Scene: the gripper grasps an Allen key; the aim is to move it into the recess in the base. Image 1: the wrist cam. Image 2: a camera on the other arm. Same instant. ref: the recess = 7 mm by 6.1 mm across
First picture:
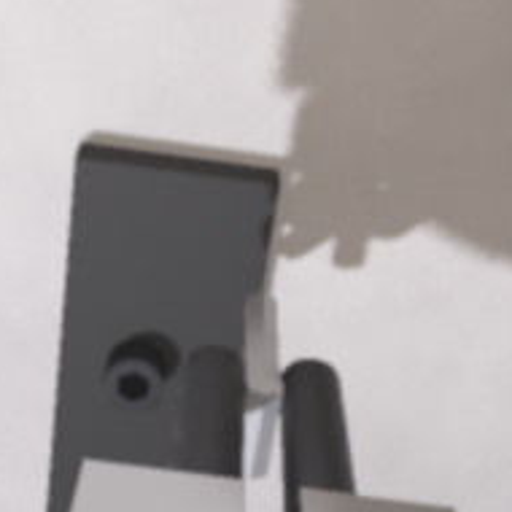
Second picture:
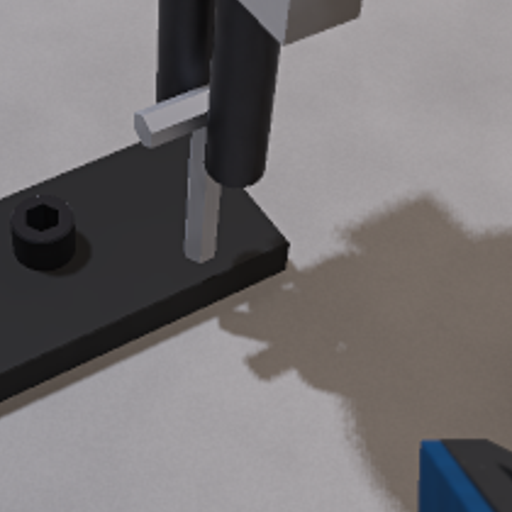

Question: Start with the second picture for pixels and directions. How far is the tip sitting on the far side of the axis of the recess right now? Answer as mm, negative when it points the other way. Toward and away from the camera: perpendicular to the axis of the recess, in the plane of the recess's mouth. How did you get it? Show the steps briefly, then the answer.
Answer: The second picture: tip at (199, 251), recess at (42, 217)
The first picture: tip at (260, 304), recess at (133, 387)
Let g be the gap along the axis, d the offset away from the second picture's camera, and s the offset to the right in the second picture
s ≈ 28.6 mm
In the second picture it looks -8.3 mm out along the axis: 0.66 g + 0.75 d - 0.07 s = -8.3
In the first picture it looks -18.1 mm out along the axis: 0.52 g - 0.4 d - 0.76 s = -18.1
Solving: g = 0.3 mm, d = -8.7 mm
Answer: -8.7
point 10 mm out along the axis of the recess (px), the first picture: (129, 415)
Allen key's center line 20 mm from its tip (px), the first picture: (261, 355)
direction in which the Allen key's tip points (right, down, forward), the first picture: [0.01, -0.44, 0.90]
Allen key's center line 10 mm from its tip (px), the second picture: (202, 213)
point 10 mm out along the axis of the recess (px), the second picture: (39, 180)
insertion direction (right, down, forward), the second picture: [-0.01, 0.59, 0.81]
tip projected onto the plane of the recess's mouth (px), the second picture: (199, 252)
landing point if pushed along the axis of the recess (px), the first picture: (260, 303)
